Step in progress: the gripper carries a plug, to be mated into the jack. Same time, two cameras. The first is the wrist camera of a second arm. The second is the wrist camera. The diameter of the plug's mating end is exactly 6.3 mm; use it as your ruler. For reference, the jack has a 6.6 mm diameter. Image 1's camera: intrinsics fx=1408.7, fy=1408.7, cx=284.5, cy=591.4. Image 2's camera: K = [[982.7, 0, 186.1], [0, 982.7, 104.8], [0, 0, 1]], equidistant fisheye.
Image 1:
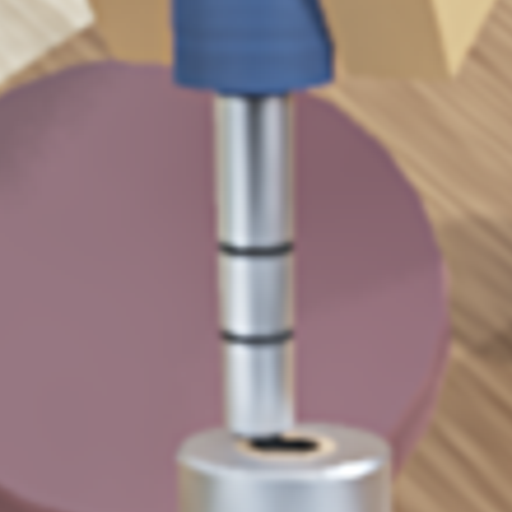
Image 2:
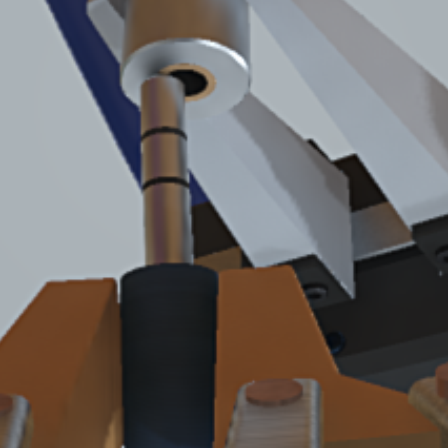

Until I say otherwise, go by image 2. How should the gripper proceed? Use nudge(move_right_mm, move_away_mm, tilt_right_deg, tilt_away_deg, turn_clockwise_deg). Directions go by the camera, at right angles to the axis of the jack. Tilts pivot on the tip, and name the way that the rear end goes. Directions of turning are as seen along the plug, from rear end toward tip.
nudge(3.4, 0.7, -4, -6, 0)
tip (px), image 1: [259, 432]
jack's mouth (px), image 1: [284, 446]
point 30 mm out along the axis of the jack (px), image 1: [284, 85]
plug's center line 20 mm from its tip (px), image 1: [255, 207]
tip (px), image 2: [161, 82]
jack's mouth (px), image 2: [185, 82]
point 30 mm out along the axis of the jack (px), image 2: [180, 269]
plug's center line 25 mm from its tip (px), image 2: [168, 244]
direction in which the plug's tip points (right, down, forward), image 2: [-0.05, -0.86, 0.50]
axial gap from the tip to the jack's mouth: 0.6 mm
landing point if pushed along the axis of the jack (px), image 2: [161, 78]
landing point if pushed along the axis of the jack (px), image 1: [259, 439]
